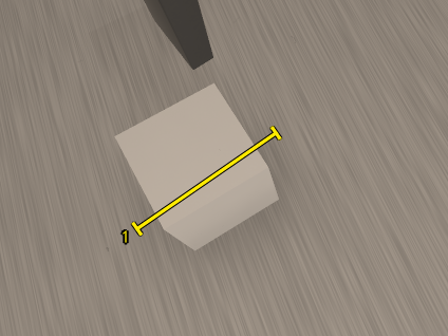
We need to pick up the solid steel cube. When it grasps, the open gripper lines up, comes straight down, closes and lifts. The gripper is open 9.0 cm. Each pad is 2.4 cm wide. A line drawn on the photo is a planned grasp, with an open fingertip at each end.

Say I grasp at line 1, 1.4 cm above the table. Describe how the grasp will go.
It's held firmly, and lifts cleanly.
